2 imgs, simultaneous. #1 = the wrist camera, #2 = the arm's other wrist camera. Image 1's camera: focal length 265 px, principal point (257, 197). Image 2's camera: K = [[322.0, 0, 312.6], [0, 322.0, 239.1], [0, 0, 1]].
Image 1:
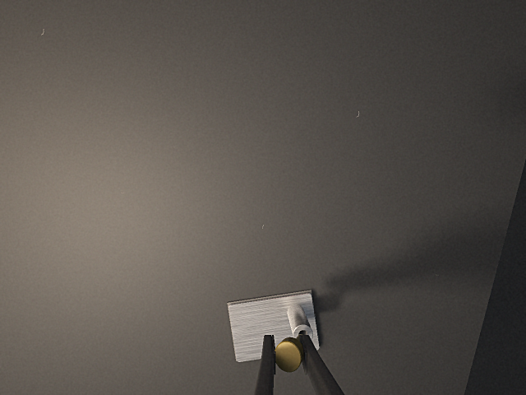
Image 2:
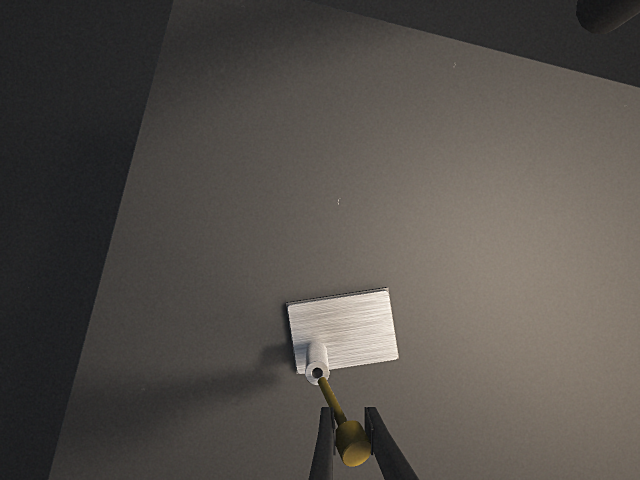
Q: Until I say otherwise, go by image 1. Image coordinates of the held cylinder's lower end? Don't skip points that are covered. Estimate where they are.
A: (301, 338)
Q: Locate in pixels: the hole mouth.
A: (303, 334)
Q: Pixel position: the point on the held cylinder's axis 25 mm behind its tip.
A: (295, 345)
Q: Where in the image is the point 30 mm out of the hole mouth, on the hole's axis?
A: (310, 357)
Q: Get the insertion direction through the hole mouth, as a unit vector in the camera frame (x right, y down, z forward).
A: [0.00, 0.00, 1.00]
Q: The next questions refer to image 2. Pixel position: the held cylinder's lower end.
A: (321, 380)
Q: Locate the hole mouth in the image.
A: (317, 373)
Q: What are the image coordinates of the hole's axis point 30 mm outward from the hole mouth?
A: (317, 395)
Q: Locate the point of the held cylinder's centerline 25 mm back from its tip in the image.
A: (336, 411)
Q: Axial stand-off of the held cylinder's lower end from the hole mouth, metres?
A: 0.0078 m
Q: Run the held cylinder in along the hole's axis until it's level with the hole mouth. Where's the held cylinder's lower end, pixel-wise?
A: (321, 375)
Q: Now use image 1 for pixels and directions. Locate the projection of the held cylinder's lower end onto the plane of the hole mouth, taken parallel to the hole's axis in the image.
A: (299, 332)
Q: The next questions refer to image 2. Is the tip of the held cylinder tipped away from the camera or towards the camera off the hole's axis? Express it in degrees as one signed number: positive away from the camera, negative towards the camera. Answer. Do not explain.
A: -18
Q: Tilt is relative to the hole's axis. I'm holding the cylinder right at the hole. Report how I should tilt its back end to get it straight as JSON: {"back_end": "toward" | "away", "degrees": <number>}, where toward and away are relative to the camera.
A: {"back_end": "toward", "degrees": 18}
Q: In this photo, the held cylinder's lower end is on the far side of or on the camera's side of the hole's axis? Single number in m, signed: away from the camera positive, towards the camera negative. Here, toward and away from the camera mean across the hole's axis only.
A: 0.0017
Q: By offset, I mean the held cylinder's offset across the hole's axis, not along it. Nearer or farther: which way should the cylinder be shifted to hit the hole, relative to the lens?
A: Nearer
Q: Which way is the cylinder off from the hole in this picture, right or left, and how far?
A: Right, 2.8 mm
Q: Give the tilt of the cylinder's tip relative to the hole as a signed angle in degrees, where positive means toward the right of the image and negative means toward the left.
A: -17°
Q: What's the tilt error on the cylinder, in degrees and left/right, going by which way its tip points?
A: 17° left
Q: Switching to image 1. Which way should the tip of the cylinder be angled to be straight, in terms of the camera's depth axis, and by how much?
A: Toward the camera, 21°
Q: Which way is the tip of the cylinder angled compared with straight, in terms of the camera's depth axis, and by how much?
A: Away from the camera, 21°
